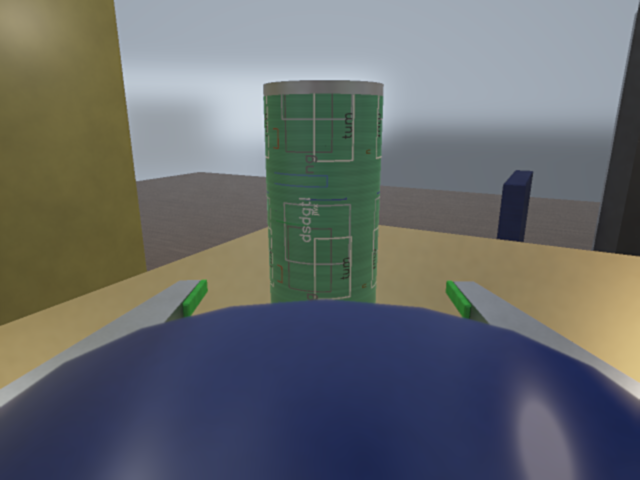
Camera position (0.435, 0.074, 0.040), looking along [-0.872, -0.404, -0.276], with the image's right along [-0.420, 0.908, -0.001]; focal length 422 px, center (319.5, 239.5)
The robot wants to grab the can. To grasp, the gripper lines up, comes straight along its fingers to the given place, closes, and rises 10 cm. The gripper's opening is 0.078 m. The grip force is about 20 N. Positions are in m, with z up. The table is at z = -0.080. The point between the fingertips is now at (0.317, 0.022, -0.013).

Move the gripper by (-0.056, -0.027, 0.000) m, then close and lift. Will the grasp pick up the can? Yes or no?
Yes

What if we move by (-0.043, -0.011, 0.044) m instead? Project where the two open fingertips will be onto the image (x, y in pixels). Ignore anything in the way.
(246, 142) and (442, 141)

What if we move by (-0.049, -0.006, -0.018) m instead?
(271, 282) and (446, 283)

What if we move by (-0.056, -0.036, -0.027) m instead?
(226, 285) and (384, 286)

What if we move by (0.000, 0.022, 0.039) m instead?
(260, 169) and (538, 169)
